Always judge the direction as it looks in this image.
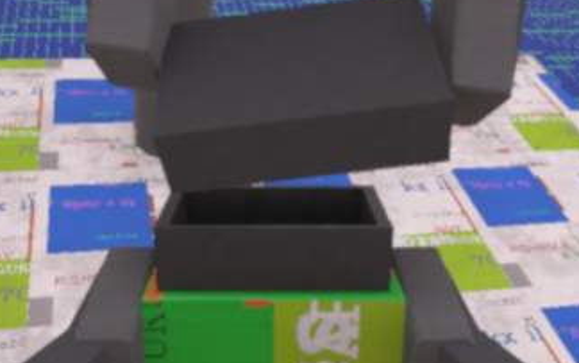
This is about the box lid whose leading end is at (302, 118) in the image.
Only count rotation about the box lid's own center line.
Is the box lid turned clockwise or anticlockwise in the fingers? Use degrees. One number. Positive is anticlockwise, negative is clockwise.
6
